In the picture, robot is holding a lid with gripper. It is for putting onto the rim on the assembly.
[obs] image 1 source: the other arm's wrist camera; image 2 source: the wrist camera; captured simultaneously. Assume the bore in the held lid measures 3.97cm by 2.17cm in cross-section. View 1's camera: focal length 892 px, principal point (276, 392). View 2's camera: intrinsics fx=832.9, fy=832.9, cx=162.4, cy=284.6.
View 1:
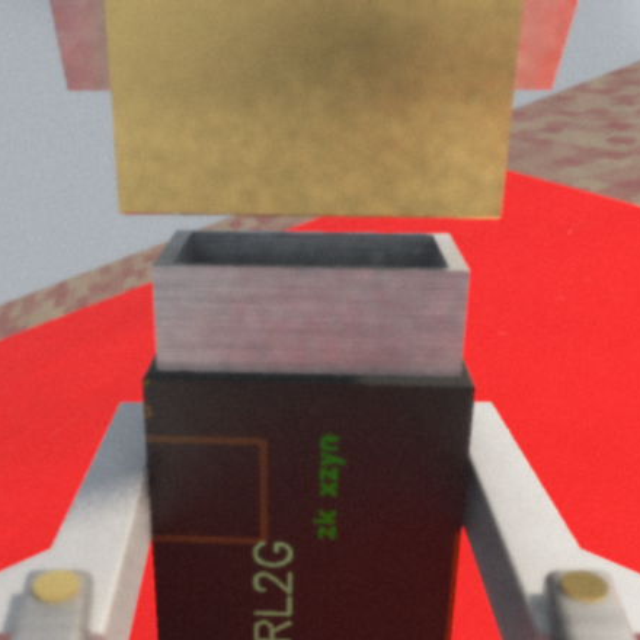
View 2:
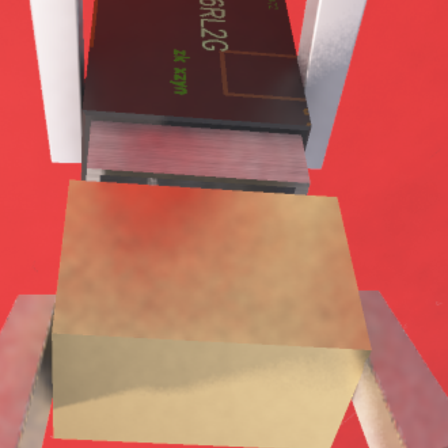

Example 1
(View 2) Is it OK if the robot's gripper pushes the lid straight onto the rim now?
Yes. It's lined up and straight, so guide it straight on.
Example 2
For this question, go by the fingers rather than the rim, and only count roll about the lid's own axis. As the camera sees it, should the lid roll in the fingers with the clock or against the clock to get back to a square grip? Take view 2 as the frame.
against the clock
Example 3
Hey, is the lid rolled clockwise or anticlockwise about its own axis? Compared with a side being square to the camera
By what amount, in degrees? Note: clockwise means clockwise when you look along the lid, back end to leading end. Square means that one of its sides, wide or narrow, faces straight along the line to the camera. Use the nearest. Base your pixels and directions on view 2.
Clockwise, 8°
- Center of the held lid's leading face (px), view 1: (309, 195)
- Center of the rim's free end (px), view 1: (310, 248)
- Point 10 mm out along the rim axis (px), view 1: (312, 169)
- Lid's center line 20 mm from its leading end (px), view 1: (312, 23)
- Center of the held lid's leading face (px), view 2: (195, 243)
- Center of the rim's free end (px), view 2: (192, 219)
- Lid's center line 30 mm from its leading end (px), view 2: (202, 386)
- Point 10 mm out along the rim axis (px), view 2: (194, 259)
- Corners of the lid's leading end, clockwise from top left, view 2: (69, 178), (336, 196), (304, 300), (68, 286)
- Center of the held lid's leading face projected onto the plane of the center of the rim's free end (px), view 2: (194, 216)
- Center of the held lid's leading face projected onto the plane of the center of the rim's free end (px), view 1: (309, 249)
